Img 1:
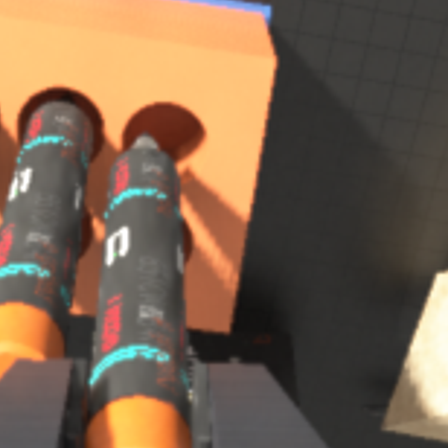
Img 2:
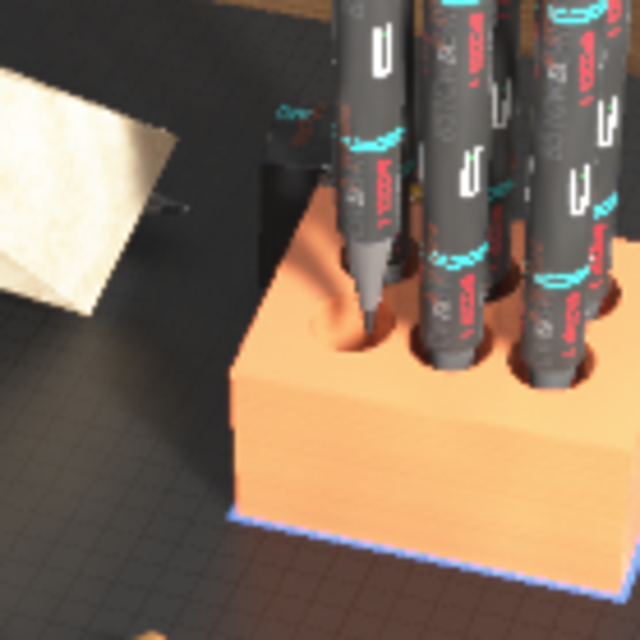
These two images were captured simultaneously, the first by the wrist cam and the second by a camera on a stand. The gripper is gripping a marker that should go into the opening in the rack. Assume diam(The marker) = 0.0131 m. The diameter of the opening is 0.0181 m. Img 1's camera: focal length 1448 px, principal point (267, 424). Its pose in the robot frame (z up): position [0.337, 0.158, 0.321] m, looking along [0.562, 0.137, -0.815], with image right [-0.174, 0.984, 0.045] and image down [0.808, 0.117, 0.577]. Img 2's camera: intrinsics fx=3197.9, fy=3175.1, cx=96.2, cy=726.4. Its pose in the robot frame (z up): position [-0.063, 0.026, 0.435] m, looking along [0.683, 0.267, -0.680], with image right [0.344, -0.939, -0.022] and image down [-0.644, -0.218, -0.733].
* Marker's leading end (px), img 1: (145, 135)
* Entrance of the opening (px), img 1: (164, 145)
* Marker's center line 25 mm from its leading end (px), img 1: (145, 173)
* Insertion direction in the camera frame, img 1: [-0.07, -0.47, 0.88]
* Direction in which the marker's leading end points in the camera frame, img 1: [-0.07, -0.47, 0.88]
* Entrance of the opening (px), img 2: (352, 322)
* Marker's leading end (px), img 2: (368, 330)
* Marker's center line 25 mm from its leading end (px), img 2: (368, 239)
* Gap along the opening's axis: 0.1 mm
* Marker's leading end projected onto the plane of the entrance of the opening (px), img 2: (368, 331)
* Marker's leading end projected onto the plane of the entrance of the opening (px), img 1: (145, 134)

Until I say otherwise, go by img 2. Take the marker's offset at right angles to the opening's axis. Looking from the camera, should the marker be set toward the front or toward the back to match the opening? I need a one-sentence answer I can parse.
It should be set toward the back.

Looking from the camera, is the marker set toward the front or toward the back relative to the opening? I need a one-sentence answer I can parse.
It is set toward the front.

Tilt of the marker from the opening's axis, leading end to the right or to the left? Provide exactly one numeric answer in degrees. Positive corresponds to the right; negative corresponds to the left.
0

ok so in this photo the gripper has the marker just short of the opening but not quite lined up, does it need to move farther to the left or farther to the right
farther to the left

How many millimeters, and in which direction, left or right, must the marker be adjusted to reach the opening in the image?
3.4 mm, left

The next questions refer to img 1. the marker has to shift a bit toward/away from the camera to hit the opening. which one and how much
away, 2.1 mm
